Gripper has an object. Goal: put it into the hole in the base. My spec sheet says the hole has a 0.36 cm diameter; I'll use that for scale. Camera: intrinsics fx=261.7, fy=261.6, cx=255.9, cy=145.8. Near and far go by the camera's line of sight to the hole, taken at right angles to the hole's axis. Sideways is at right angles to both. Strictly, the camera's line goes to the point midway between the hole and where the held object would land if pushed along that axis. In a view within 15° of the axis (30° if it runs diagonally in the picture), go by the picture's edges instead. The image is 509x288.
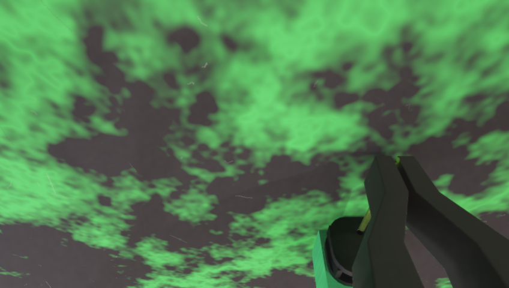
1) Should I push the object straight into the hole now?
Yes. It's lined up and straight, so push it straight in.
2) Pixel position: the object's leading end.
[361, 229]
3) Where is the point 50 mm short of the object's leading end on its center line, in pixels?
[389, 176]
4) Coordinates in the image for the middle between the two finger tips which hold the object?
[387, 170]
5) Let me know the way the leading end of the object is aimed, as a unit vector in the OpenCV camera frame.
[0.02, 0.72, 0.70]
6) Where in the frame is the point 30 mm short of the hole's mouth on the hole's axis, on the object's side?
[374, 204]
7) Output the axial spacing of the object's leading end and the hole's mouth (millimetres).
3.9 mm
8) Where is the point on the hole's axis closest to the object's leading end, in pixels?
[361, 229]
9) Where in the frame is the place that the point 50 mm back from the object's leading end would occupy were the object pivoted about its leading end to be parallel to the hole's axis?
[389, 175]
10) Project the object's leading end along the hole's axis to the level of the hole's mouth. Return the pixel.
[359, 232]
